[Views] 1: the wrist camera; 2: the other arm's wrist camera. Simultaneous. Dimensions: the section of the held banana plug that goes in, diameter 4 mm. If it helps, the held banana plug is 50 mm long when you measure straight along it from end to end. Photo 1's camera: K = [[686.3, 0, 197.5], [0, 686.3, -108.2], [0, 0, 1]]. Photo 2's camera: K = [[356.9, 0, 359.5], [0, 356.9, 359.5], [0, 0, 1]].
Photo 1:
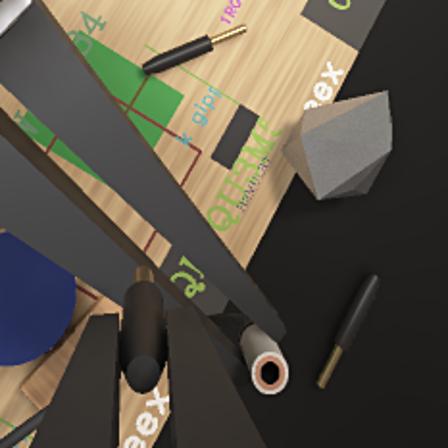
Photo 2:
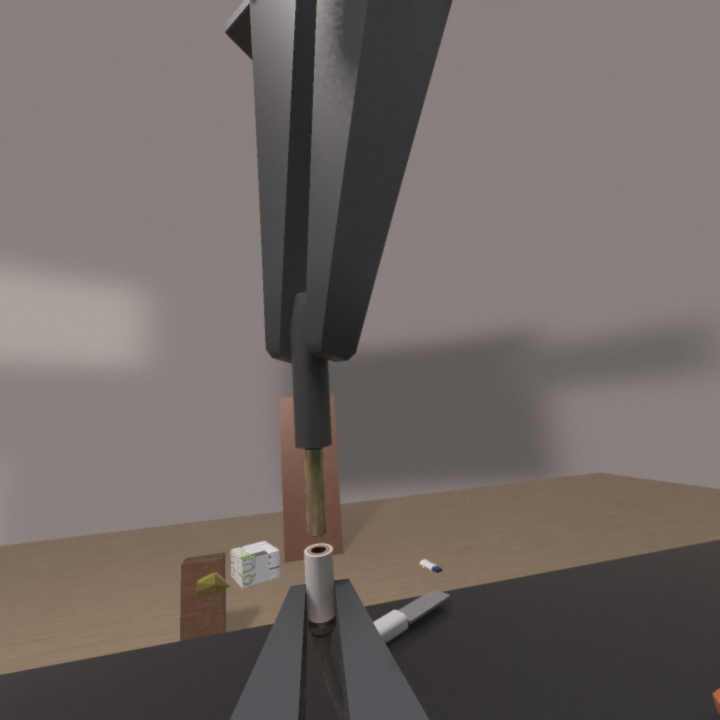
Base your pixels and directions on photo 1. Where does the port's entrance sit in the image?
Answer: [270, 372]
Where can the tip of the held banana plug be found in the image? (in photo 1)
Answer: [143, 275]
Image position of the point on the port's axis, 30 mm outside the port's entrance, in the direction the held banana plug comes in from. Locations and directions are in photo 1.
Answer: [297, 437]
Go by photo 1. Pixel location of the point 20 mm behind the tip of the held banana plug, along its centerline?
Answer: [143, 306]
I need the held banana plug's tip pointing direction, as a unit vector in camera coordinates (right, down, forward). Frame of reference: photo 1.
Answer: [-0.08, 0.25, 0.97]
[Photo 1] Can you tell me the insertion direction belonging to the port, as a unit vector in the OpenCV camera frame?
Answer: [-0.08, 0.25, 0.96]
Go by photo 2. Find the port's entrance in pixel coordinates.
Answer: [318, 549]
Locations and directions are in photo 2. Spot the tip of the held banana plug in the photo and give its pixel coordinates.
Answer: [317, 534]
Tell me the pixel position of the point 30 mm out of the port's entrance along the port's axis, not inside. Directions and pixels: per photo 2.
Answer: [314, 452]
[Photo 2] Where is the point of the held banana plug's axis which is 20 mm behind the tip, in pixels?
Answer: [313, 435]
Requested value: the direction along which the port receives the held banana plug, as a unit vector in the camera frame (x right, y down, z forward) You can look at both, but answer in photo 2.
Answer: [0.06, 1.00, -0.07]
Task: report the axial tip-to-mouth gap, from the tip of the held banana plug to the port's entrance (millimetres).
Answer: 21
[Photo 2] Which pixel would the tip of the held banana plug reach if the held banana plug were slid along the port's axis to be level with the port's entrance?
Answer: [322, 642]
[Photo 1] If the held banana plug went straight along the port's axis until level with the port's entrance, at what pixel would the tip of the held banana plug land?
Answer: [143, 250]
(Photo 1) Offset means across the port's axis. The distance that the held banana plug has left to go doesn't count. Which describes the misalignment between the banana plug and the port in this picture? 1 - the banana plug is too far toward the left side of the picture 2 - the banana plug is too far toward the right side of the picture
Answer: 1
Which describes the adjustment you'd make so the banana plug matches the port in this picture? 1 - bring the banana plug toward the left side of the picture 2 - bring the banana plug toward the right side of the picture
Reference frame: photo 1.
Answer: 2
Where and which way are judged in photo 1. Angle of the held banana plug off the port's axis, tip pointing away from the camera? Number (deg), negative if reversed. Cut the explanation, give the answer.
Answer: 0
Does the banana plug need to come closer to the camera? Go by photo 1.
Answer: No.
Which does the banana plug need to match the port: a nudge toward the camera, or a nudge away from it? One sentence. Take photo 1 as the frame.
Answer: It needs a nudge away from the camera.
